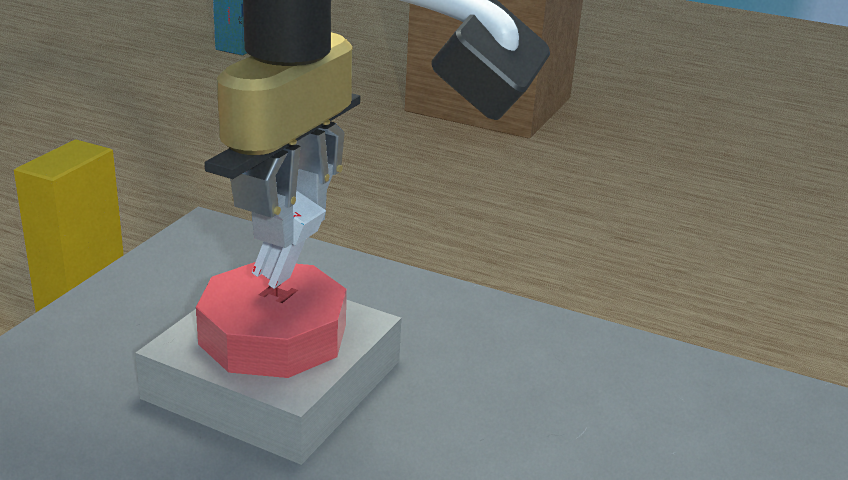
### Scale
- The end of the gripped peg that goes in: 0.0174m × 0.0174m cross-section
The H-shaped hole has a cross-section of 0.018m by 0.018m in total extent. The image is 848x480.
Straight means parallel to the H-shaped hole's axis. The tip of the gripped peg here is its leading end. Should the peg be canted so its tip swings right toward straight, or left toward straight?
Right
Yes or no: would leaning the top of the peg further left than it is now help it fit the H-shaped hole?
yes
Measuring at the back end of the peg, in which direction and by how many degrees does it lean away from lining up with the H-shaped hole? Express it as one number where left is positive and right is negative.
-18.1°
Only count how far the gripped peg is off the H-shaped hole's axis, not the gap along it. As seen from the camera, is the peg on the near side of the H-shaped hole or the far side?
near
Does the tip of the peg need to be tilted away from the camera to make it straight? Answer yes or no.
no
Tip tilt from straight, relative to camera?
8.6° away from the camera.
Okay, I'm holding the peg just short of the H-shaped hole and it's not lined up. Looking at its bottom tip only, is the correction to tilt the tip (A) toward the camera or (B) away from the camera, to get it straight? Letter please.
A
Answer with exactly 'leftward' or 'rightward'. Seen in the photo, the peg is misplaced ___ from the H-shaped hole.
leftward
